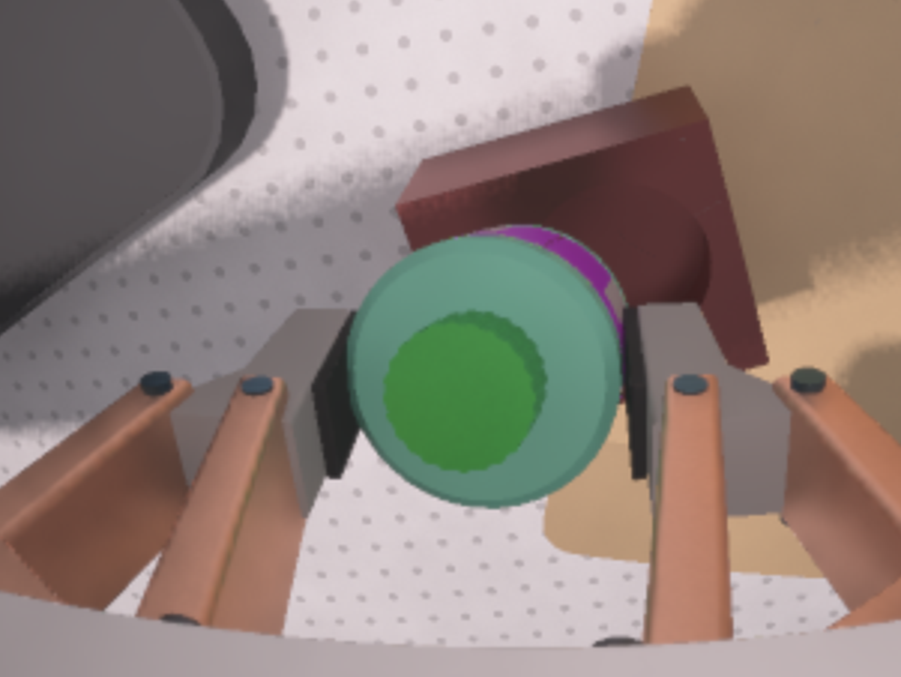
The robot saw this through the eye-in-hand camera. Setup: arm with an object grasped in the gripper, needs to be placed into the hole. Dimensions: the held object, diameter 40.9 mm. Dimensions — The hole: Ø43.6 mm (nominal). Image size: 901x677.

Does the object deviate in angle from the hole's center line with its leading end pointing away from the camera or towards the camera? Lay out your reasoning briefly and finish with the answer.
Leading end at (523,331)
50 mm back along its center line: (466,390)
If it were straight, that would be at (503,488)
The difference has a component of 87.7 px towards the camera
At about 5.99 px/mm, that's 87.7 / 5.99 = 14.6 mm
Its back end leans asin(14.6 / 50) = 17° that way, so its leading end points away from the camera
=> Away
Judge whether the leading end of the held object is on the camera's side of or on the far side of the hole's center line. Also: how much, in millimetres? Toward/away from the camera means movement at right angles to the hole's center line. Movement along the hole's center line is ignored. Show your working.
Leading end at (523,331), hole at (620,270)
Gap along the axis ≈ 47.2 mm
Pushed straight in, it lands at (534,242)
Its miss has a component of 27.1 px towards the camera
Scale that way ≈ 3.92 px/mm
Offset = 27.1 / 3.92 = 6.9 mm
=> Camera's side, 6.9 mm
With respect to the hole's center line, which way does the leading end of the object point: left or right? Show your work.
Leading end at (523,331)
50 mm back along its center line: (466,390)
If it were straight, that would be at (503,488)
The difference has a component of 34.5 px left
At about 7.26 px/mm, that's 34.5 / 7.26 = 4.8 mm
Its back end leans asin(4.8 / 50) = 6° that way, so its leading end points right
=> Right
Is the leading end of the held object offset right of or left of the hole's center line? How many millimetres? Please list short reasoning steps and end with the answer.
Leading end at (523,331), hole at (620,270)
Gap along the axis ≈ 47.2 mm
Pushed straight in, it lands at (534,242)
Its miss has a component of 86.3 px left
Scale that way ≈ 4.24 px/mm
Offset = 86.3 / 4.24 = 20.4 mm
=> Left, 20.4 mm
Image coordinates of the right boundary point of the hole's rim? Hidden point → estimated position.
(711,270)
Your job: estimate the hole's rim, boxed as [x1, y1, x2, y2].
[529, 183, 711, 350]
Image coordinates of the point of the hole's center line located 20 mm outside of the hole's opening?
(624,305)
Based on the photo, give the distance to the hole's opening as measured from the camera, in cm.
22.2 cm
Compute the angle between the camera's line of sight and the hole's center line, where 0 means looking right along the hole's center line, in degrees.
23 deg
